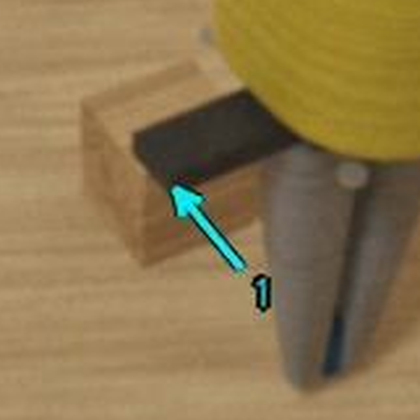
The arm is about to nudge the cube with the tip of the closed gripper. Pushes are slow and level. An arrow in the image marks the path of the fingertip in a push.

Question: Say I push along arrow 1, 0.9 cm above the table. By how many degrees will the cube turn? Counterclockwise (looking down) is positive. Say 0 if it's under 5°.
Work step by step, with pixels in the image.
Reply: The push goes from (239, 266) to (177, 190).
In the image, it goes mostly up.
The center of mass is at (167, 163). Projected to the push's height, it's at (167, 179).
The push's line passes through the center of mass.
Pushing up, through the center of mass, slides it with almost no turn.
Answer: 0
